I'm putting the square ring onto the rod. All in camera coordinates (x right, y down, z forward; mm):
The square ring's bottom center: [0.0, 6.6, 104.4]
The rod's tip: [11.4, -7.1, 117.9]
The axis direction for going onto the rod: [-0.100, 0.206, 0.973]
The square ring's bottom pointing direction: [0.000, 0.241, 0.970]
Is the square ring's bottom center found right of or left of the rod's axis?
left

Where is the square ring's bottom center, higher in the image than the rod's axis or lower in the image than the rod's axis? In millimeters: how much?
16 mm lower

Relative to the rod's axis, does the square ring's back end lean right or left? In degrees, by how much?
6° left

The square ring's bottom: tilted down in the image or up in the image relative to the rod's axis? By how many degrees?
2° down
